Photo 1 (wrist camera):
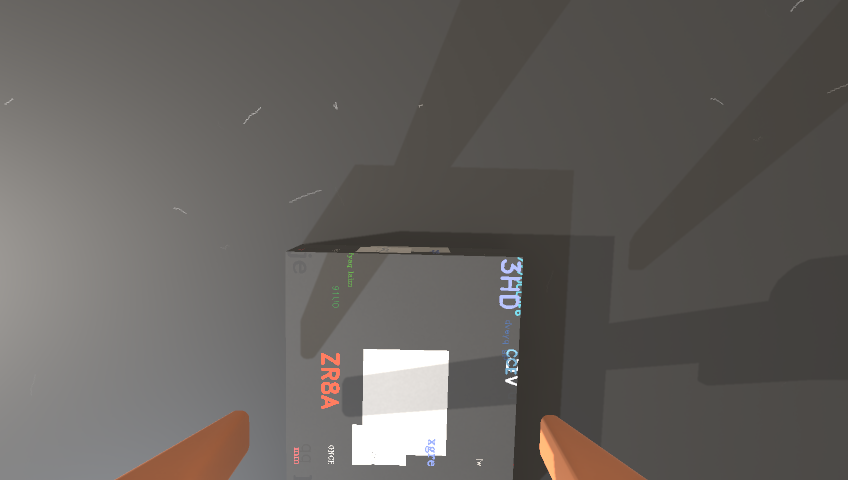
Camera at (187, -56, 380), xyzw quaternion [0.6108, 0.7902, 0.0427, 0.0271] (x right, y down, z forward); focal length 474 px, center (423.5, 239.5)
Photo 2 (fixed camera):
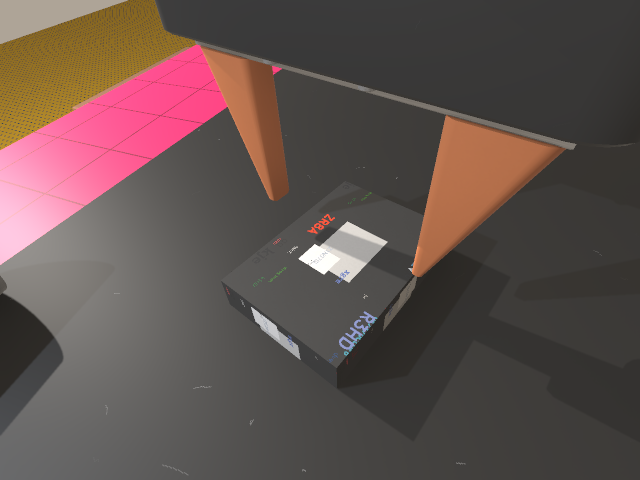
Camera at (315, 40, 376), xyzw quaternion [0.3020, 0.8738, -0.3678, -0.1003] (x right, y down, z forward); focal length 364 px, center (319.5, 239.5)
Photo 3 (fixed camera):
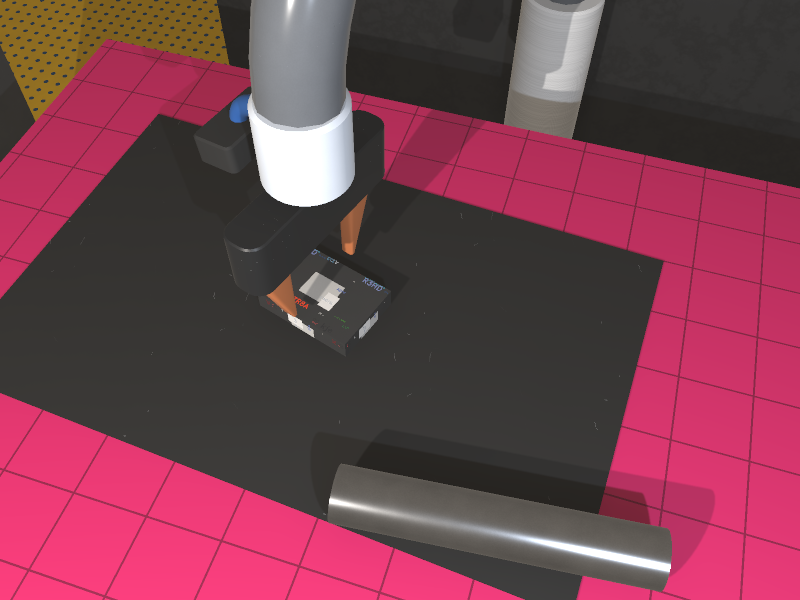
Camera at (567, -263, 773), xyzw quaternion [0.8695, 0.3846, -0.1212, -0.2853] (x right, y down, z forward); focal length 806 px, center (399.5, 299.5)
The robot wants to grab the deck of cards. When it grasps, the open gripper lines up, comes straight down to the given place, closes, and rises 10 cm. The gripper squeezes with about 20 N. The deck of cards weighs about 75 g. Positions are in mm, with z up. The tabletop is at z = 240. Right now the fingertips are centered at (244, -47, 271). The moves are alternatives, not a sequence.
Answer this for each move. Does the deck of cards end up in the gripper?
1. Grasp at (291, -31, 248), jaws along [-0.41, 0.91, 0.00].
No.
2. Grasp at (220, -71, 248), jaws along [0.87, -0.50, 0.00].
No.
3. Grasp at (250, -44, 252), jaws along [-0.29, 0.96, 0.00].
Yes.
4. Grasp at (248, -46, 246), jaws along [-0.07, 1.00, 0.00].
Yes.
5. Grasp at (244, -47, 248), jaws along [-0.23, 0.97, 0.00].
Yes.
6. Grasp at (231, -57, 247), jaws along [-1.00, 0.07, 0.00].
No.
